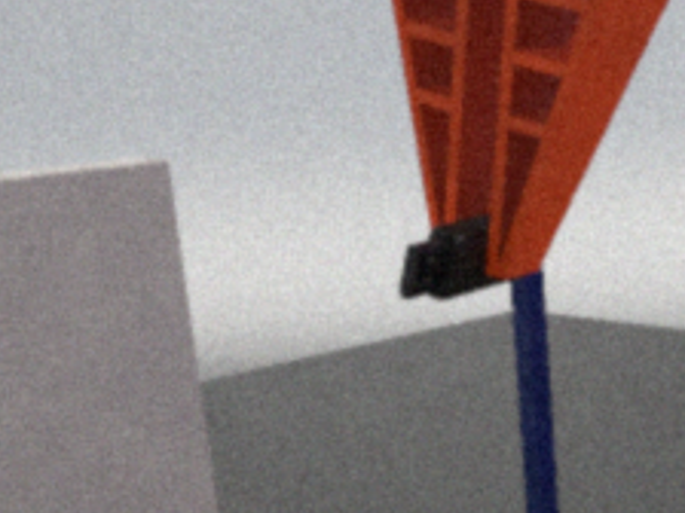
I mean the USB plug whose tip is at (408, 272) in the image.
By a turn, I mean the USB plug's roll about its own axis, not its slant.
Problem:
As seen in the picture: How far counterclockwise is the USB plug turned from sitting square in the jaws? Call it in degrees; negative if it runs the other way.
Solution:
-6
